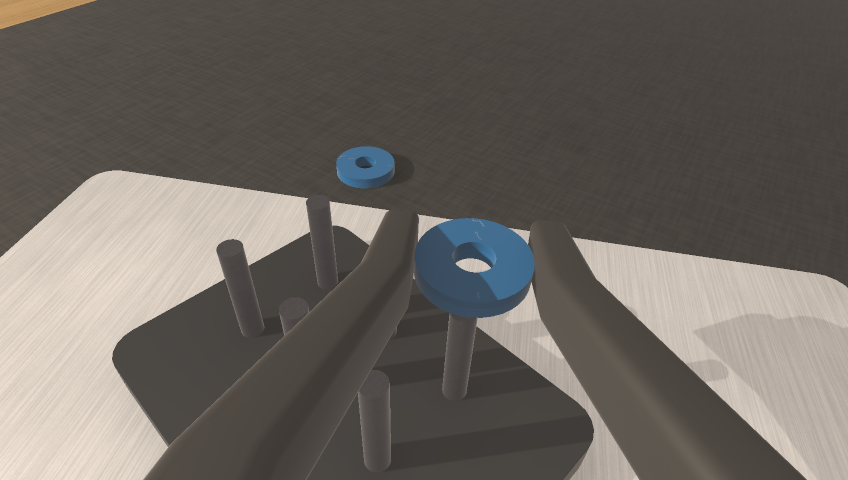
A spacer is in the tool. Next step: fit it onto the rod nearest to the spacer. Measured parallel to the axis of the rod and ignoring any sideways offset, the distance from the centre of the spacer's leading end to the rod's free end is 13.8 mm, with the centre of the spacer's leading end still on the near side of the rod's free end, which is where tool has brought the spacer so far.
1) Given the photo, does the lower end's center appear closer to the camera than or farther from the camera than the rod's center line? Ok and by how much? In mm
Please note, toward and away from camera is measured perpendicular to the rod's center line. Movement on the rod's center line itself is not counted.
0 mm
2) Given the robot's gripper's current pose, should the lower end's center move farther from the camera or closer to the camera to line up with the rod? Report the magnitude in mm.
0 mm
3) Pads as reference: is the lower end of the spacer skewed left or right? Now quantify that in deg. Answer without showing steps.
0.0 degrees
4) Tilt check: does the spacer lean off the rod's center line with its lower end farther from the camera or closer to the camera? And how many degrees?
0.0 degrees
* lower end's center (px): [472, 273]
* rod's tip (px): [464, 311]
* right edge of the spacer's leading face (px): [530, 281]
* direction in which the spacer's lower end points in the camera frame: [-0.03, 0.74, 0.67]
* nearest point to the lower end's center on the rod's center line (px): [468, 273]
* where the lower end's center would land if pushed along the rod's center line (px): [467, 310]
